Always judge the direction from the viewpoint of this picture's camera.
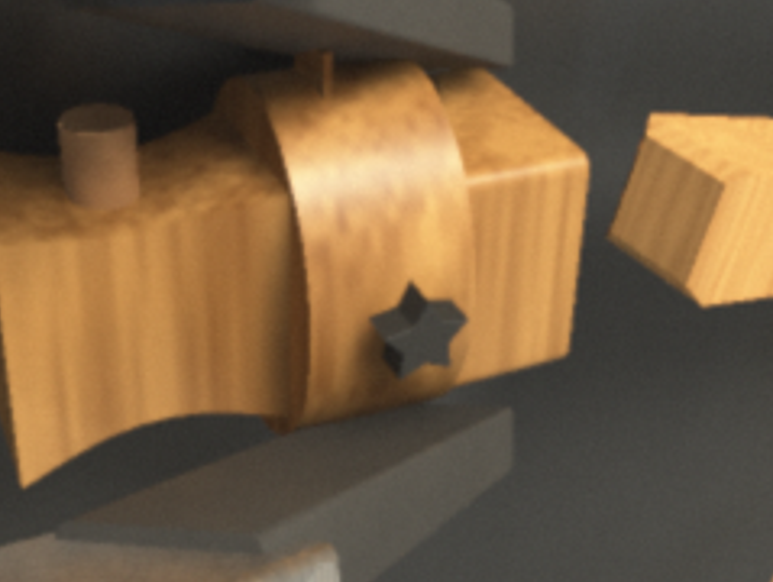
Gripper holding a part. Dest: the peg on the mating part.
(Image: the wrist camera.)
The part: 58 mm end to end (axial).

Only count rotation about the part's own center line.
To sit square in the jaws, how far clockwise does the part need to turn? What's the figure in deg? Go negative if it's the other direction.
-26.7
